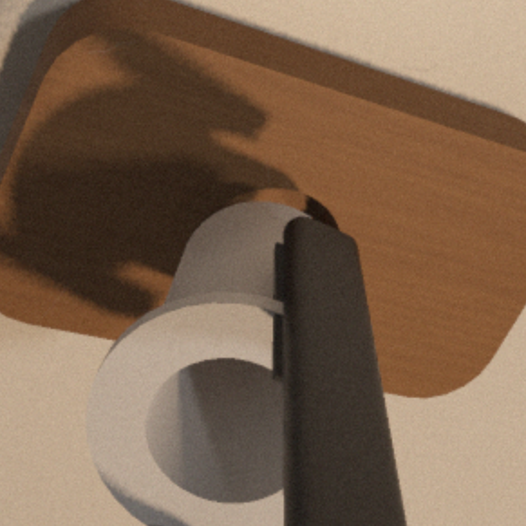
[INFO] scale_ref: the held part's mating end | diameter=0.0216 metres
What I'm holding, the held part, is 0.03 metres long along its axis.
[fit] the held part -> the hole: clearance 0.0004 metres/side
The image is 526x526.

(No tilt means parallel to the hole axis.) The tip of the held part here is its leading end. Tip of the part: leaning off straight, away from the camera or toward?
Away
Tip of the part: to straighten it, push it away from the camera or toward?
Toward
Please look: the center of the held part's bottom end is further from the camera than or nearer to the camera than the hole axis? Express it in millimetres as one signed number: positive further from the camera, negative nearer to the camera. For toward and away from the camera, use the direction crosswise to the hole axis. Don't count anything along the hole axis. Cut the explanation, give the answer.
-4.1
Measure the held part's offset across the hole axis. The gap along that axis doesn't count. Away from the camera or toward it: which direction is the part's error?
Toward the camera.
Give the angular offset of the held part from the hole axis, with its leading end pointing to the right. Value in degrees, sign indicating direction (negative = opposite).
12.9
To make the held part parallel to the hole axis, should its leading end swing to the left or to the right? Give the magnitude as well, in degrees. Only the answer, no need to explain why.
left, 12.9°
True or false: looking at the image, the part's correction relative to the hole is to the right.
True
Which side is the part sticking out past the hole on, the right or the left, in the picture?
left
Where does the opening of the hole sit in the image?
(264, 254)
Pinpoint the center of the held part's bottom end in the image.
(262, 276)
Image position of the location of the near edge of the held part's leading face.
(248, 202)
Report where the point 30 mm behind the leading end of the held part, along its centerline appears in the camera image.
(229, 430)
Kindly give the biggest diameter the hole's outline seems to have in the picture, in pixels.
159 px
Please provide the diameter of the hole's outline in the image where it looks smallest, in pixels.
124 px
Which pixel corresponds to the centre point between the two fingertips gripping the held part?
(258, 359)
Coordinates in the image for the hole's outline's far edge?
(279, 313)
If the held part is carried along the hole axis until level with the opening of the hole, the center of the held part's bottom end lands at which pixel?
(252, 234)
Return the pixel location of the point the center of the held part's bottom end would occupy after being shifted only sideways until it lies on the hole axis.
(275, 297)
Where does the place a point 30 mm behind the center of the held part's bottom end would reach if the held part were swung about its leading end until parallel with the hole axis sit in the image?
(306, 465)
